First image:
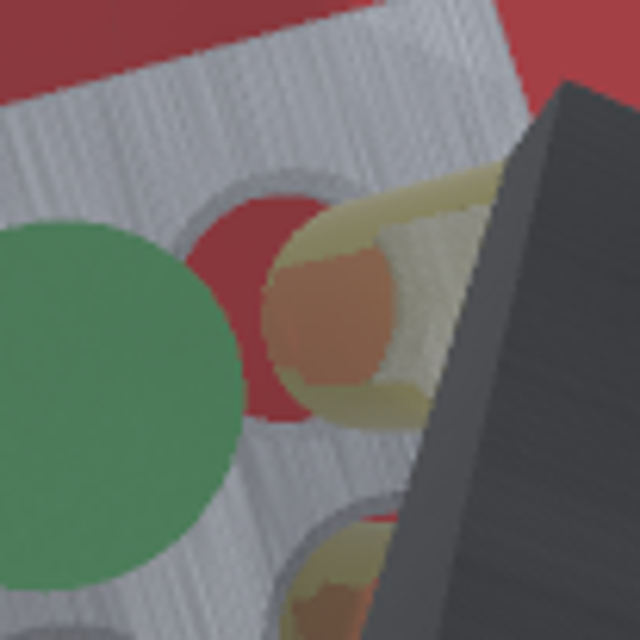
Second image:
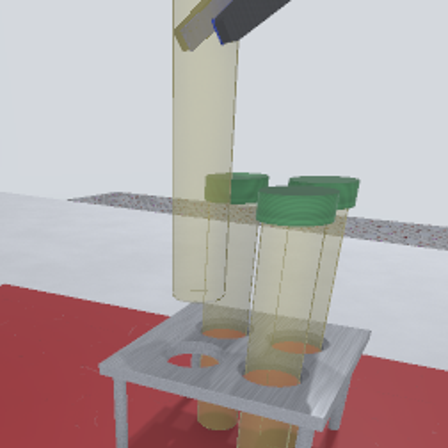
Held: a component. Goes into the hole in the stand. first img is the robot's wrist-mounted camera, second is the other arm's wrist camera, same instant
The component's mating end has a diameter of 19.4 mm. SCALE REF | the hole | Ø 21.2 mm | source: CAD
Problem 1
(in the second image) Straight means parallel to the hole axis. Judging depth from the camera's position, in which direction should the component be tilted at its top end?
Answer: Toward the camera's position

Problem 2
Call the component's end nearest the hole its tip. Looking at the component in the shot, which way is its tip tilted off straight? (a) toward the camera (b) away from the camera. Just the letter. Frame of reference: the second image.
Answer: a

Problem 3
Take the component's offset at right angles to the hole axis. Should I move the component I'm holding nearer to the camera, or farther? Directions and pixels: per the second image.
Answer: I should move it nearer.

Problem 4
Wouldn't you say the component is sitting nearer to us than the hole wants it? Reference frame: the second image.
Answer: No

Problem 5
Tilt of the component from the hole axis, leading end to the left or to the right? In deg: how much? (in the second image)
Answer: right, 1.3 degrees

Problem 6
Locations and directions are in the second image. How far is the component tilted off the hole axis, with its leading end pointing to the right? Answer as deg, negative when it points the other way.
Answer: 1.3
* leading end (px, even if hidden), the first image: [372, 313]
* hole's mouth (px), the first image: [297, 304]
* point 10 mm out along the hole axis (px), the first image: [325, 297]
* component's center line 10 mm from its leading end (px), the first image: [413, 308]
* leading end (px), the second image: [198, 296]
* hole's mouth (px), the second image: [193, 353]
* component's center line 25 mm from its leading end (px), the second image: [200, 223]
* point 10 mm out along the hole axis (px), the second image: [194, 329]
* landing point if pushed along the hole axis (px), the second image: [195, 351]
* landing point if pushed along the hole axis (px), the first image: [306, 328]

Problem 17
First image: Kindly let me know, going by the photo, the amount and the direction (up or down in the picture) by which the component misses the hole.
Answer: Down, 2.1 mm

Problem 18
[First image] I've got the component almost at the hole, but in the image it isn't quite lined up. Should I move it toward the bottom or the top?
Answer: top

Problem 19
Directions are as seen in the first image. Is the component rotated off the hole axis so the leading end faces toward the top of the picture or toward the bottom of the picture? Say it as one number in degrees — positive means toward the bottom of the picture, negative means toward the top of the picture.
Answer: -0.9
